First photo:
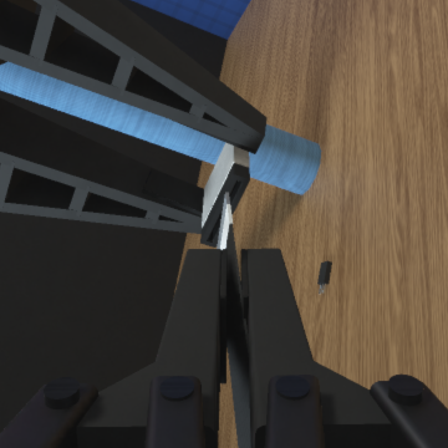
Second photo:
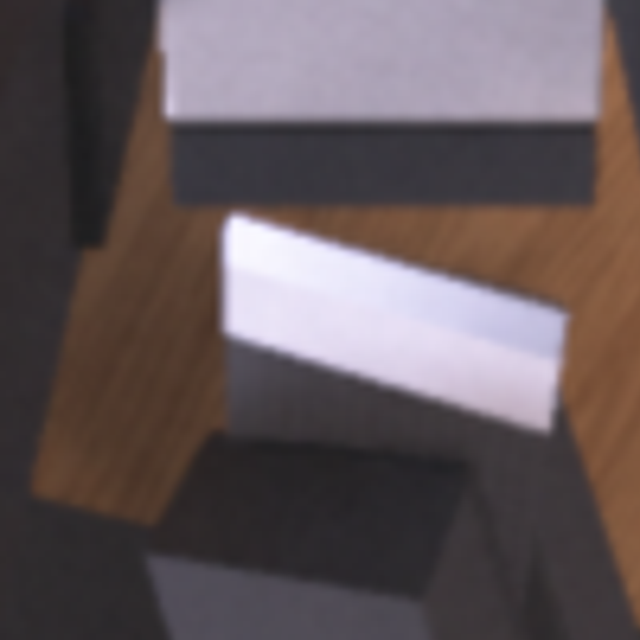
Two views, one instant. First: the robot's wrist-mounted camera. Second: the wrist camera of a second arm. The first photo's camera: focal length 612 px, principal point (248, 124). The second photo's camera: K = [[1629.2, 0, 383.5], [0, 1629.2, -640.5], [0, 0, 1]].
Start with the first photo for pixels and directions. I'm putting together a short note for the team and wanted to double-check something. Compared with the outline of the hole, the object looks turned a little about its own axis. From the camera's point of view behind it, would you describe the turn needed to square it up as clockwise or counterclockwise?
Clockwise
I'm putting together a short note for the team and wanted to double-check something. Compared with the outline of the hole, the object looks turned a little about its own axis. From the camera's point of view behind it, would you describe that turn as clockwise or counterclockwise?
Counterclockwise
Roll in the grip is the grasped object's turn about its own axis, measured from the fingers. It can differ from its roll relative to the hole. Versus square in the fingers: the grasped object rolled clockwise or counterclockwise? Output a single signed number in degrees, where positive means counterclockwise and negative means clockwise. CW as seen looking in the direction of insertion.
-7
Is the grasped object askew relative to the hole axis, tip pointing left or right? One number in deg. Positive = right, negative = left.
-6
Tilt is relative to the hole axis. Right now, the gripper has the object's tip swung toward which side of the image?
Left
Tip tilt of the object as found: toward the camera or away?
As found, the tip is tilted 5° toward the camera.
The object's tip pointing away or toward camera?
toward
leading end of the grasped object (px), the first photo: (222, 222)
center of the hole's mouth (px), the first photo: (224, 212)
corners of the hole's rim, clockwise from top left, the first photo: (237, 181), (241, 182), (212, 241), (207, 240)
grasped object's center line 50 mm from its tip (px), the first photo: (247, 429)
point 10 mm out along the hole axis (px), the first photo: (223, 239)
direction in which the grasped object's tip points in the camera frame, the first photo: [-0.12, -0.58, 0.81]
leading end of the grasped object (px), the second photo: (395, 257)
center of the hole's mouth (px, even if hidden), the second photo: (384, 175)
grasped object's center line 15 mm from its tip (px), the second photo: (381, 429)
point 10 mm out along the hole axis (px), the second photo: (384, 318)
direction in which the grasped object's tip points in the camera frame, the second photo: [0.05, -0.91, -0.42]
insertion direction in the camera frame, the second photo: [0.00, -0.95, -0.30]
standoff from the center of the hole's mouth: 4.9 mm
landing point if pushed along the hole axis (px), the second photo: (395, 185)
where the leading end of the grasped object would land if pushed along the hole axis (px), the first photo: (222, 209)
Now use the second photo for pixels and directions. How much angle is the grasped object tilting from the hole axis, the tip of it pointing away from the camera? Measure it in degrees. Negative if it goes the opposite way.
-8
